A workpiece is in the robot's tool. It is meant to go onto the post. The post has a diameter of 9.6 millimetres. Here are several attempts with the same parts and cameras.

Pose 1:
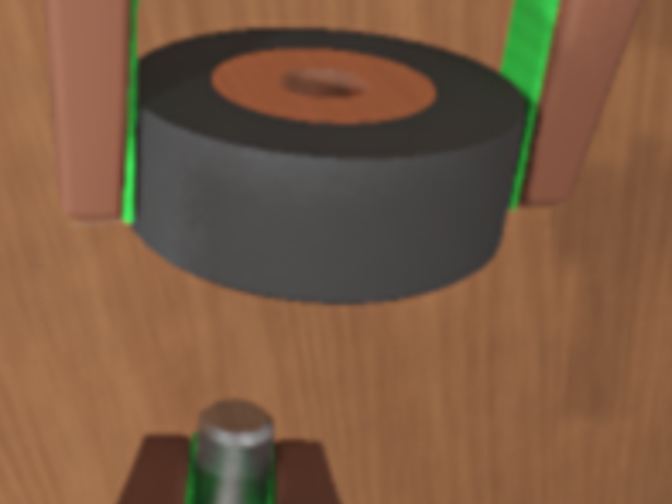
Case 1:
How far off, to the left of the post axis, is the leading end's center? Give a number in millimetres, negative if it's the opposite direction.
-6.6
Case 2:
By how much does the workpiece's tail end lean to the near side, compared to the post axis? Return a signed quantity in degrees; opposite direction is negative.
0
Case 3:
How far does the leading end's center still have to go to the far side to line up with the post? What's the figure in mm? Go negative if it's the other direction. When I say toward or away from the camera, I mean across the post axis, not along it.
-1.8
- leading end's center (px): (311, 214)
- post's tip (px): (237, 415)

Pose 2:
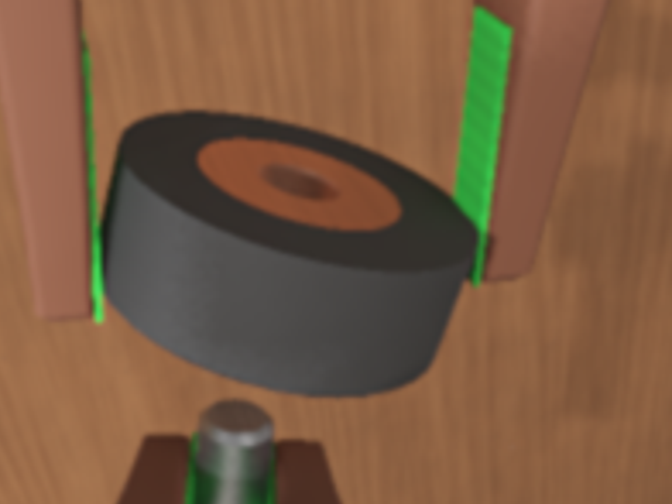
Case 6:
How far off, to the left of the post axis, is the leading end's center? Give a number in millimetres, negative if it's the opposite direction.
-2.1
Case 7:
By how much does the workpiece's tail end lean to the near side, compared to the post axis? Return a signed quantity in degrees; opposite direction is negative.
-3
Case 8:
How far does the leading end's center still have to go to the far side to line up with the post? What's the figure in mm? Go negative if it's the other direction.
-3.0
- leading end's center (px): (263, 300)
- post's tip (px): (237, 415)

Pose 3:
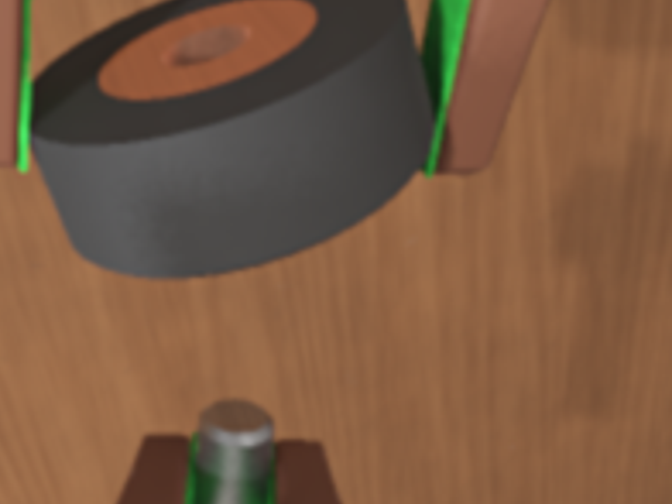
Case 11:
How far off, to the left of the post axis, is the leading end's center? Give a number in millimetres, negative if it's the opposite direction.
+1.0
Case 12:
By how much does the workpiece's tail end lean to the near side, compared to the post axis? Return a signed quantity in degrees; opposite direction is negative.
+4
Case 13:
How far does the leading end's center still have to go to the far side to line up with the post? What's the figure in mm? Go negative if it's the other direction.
-0.9
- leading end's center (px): (247, 173)
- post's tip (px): (237, 415)

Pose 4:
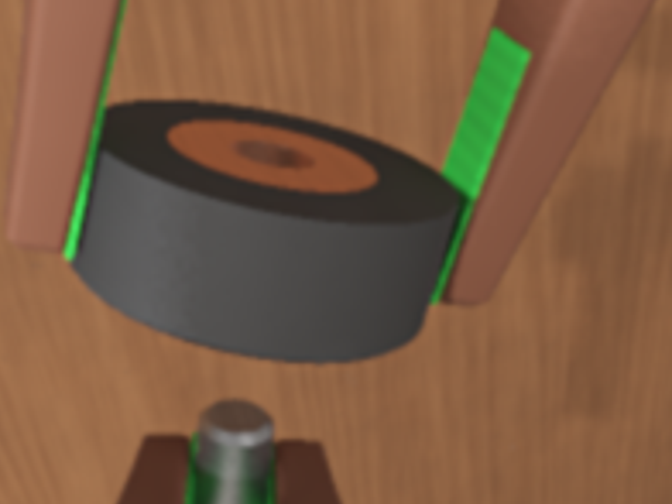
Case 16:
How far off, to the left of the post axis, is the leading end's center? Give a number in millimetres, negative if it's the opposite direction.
+0.3
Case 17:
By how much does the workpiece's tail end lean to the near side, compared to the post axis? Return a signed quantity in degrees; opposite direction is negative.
-7
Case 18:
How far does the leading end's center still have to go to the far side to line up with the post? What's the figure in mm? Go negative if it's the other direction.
-1.3
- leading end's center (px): (244, 280)
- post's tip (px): (237, 415)

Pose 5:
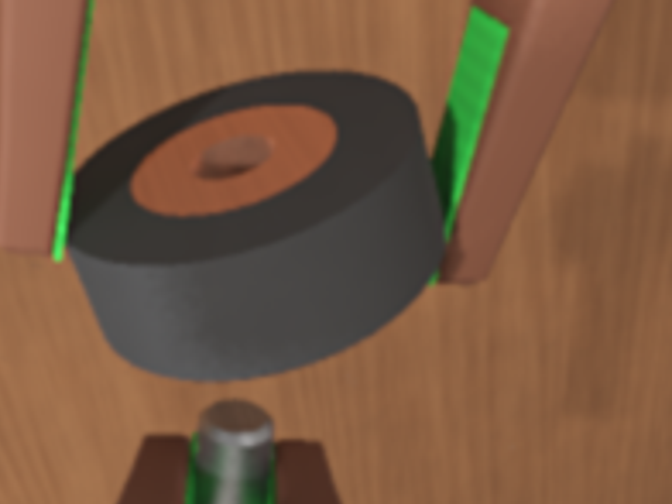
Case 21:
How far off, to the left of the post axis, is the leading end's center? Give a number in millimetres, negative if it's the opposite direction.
-2.4
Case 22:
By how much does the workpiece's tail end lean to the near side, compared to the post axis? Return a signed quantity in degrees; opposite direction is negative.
+6
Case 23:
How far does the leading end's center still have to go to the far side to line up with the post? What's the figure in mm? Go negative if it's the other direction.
-3.9
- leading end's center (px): (268, 270)
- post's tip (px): (237, 415)

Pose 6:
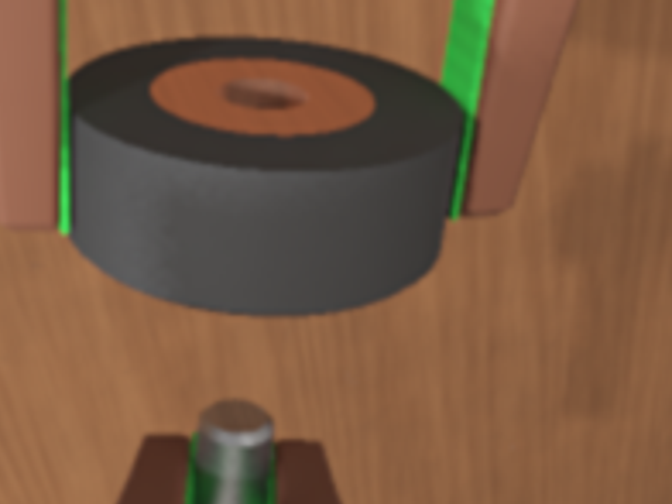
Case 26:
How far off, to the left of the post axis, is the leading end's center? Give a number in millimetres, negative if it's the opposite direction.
0.0
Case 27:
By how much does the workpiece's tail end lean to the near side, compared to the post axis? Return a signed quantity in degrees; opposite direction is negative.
0
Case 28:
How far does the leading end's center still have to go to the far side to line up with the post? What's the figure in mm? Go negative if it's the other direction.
0.0
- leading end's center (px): (252, 225)
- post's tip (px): (237, 415)

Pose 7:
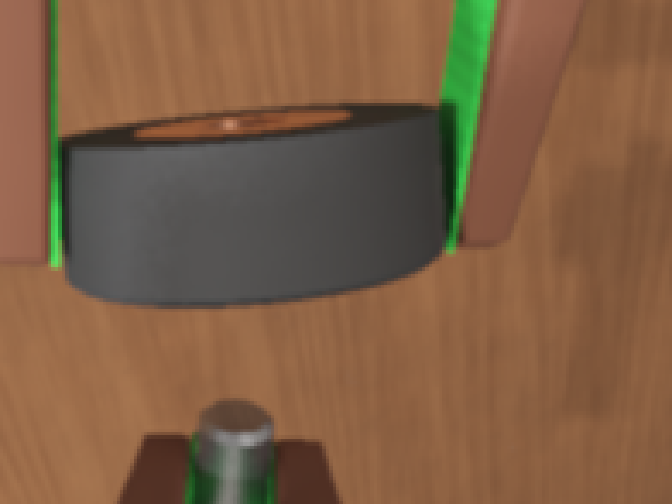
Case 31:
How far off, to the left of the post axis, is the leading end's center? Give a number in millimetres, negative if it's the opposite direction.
-0.5
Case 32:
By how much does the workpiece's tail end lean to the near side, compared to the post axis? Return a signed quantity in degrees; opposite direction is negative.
-16
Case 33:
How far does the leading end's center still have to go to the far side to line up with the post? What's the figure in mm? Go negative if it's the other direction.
+2.4
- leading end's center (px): (253, 262)
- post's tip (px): (237, 415)

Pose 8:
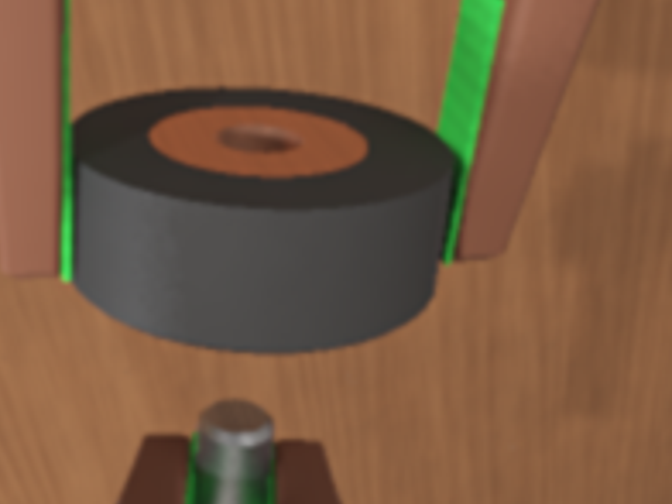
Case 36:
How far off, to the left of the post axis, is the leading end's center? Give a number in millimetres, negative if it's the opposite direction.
-0.1
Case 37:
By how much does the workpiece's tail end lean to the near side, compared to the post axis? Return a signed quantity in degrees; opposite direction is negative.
-3
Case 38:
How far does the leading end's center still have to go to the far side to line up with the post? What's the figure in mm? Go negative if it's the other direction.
-0.1
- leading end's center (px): (249, 268)
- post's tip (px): (237, 415)
